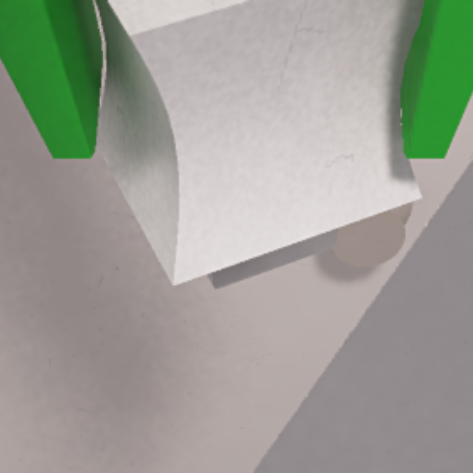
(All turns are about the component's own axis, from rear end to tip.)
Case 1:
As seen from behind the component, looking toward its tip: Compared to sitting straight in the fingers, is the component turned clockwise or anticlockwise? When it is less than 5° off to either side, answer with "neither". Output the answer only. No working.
Anticlockwise
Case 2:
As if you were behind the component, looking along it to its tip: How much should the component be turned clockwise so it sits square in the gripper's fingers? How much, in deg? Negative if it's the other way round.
25
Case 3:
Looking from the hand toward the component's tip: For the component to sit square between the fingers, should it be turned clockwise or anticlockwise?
Clockwise
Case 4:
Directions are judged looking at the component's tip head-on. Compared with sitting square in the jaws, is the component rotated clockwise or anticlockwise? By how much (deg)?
Clockwise, 25°
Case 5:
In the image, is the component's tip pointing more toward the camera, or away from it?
Away
